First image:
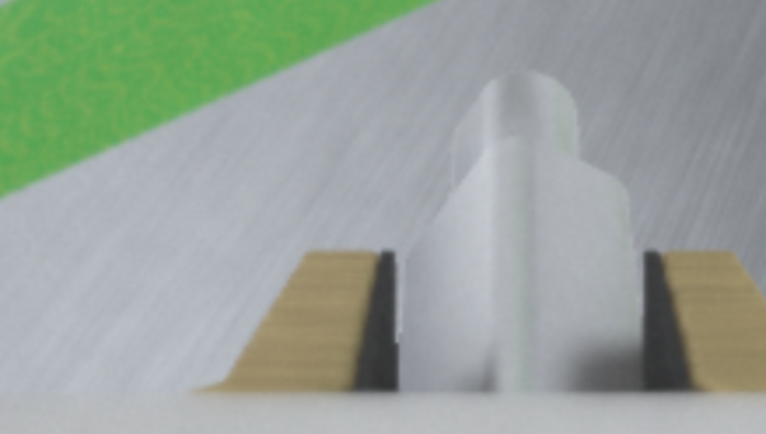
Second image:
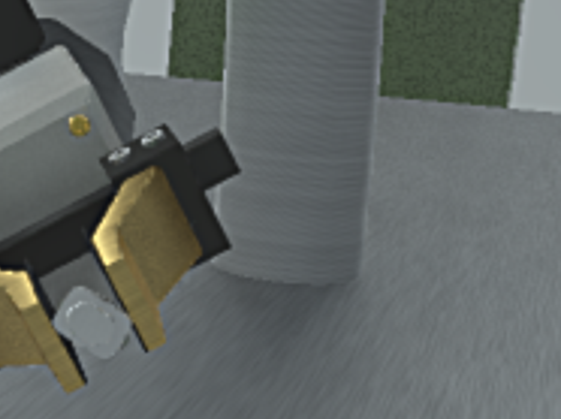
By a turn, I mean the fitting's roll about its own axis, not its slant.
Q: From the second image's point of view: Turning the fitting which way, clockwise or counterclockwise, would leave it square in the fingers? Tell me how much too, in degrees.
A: clockwise, 31 deg
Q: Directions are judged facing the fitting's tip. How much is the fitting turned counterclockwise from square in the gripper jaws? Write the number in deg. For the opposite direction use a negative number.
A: 31
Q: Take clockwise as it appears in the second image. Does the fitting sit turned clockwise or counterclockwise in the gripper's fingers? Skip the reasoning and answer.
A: counterclockwise
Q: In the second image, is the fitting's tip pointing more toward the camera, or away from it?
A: toward
